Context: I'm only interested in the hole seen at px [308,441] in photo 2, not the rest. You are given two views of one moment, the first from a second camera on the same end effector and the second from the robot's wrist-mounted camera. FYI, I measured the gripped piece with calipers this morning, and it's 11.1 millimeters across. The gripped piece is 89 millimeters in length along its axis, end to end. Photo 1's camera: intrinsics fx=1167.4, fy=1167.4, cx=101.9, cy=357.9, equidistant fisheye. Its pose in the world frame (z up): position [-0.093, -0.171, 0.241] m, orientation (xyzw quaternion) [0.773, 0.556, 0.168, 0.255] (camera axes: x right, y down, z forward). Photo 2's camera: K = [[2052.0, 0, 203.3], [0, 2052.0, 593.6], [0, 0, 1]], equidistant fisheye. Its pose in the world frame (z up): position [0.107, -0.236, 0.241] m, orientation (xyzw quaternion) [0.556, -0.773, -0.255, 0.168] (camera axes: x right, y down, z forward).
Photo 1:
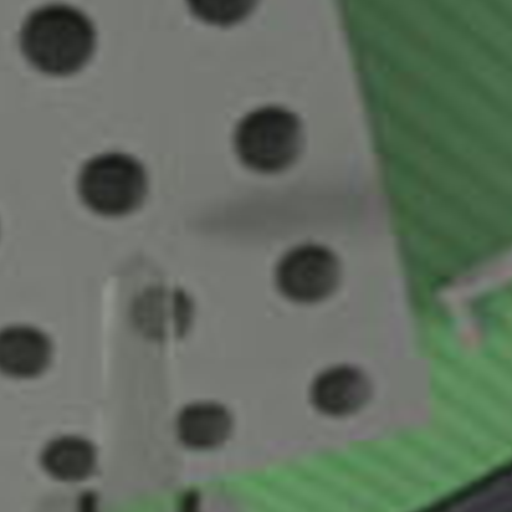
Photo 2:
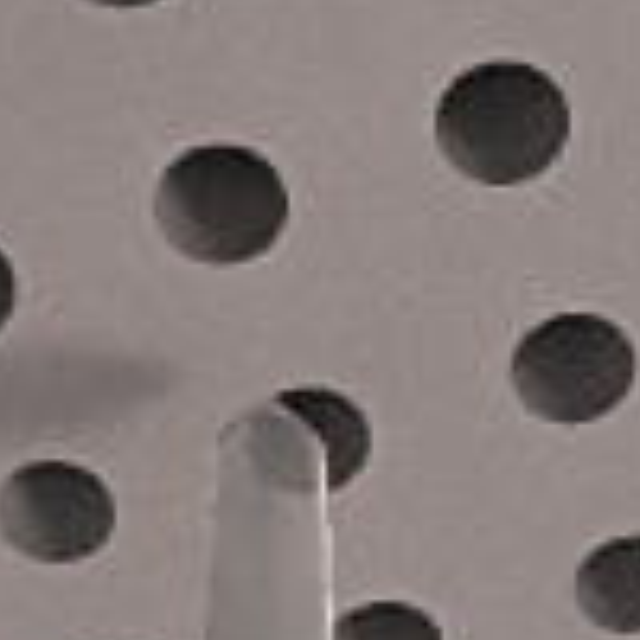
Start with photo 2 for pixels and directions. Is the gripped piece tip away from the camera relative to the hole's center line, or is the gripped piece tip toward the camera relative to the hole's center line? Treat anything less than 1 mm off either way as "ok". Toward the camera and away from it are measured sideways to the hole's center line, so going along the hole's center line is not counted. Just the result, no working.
Toward

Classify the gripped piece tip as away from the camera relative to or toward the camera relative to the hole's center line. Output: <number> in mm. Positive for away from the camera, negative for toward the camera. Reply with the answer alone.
-10

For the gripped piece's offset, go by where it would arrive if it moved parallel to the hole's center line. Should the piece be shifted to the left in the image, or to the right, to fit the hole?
It should be shifted to the right.

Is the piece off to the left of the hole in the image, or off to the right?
It's off to the left.
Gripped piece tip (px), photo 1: (138, 259)
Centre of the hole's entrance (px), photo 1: (113, 185)
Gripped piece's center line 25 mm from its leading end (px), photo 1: (138, 339)
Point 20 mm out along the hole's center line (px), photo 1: (111, 240)
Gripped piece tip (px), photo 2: (267, 410)
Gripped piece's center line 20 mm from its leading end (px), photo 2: (267, 520)
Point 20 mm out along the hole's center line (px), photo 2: (312, 547)
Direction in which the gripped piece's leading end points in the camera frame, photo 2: [0.02, -0.58, 0.81]
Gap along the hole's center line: 10 mm
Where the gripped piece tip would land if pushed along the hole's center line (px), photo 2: (266, 362)
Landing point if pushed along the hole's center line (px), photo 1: (138, 231)
